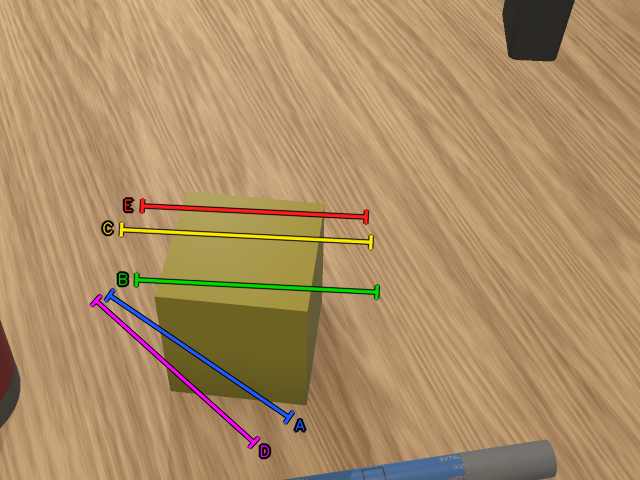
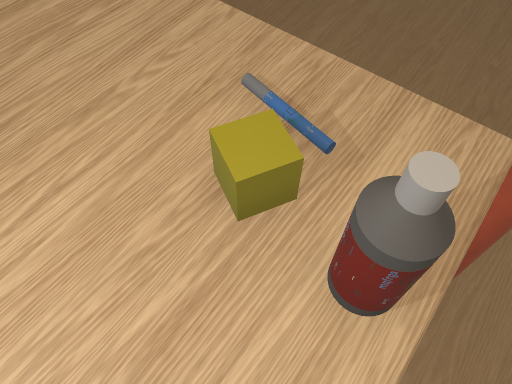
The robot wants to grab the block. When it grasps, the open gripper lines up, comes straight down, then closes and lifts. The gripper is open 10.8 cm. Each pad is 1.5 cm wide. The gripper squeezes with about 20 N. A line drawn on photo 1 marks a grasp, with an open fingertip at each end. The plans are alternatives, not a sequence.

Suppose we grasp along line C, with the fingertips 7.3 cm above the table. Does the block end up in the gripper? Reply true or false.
false

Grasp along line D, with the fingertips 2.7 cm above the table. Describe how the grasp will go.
It slips out as the fingers close.

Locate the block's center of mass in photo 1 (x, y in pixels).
(246, 298)

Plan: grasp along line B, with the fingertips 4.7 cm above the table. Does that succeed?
Yes.
